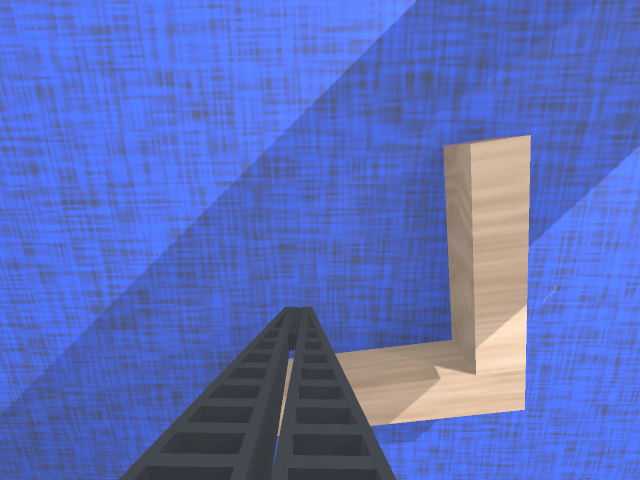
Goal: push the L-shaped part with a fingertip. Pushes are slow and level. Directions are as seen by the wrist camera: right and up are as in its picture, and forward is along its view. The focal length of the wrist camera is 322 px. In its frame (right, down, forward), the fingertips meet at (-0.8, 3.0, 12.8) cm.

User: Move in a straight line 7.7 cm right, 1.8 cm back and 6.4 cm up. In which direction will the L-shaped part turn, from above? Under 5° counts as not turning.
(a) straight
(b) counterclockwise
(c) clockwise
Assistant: c
